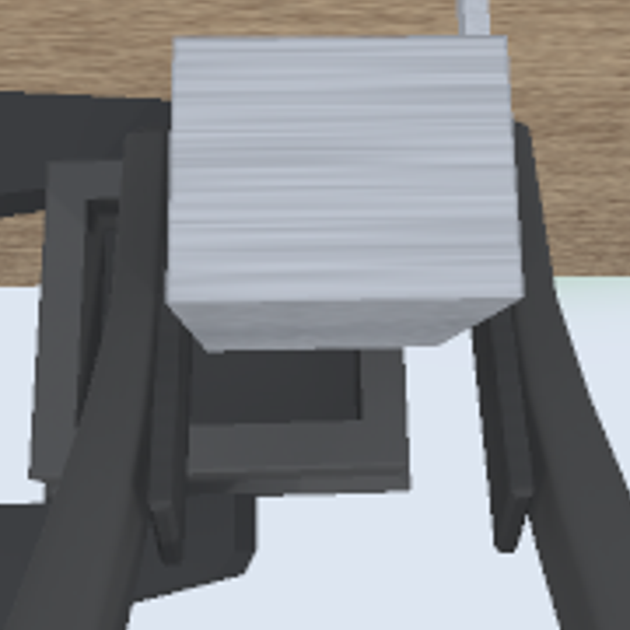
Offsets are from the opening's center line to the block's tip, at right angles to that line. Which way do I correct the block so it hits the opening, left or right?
left

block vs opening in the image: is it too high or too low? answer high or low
high

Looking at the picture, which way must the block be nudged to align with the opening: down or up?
Down

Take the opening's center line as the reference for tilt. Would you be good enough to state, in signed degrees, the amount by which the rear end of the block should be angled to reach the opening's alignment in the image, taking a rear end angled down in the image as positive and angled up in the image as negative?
-4°
